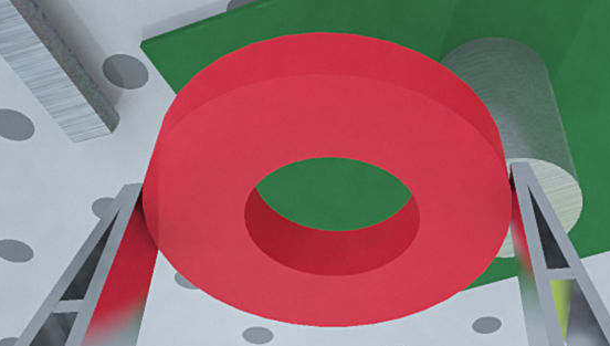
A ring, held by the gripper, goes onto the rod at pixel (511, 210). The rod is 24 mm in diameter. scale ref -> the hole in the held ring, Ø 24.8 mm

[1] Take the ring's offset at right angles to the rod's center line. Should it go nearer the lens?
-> No
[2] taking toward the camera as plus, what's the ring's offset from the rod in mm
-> +13.0 mm
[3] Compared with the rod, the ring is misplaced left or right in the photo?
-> Left
